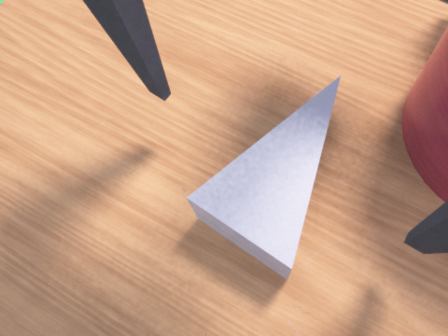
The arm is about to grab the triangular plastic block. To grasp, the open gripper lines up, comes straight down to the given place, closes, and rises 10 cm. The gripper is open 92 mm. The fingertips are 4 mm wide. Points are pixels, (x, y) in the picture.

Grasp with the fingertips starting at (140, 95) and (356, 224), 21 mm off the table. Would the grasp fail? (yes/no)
no
